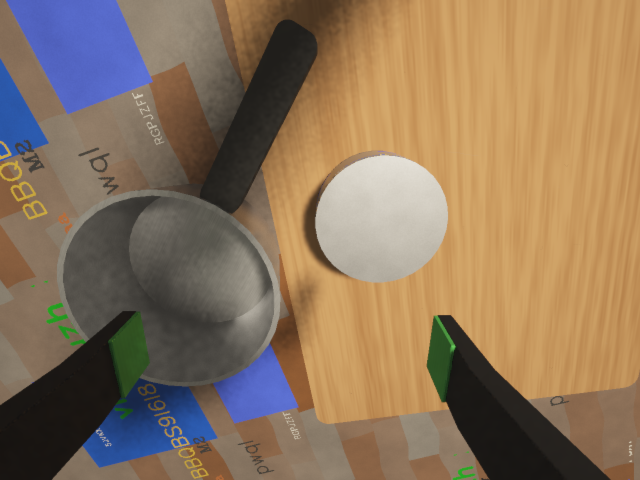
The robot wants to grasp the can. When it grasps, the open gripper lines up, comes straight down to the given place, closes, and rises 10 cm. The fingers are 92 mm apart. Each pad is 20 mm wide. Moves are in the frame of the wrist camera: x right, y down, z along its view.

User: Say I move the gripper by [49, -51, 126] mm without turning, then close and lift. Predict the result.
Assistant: It's held firmly, and lifts cleanly.

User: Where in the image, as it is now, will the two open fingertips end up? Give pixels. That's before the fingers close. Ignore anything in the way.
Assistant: [308, 212] and [441, 214]

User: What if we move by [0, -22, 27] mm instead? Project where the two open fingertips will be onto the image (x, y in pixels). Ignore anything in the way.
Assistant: [180, 262] and [407, 265]

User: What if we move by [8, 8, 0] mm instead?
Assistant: [169, 361] and [452, 364]
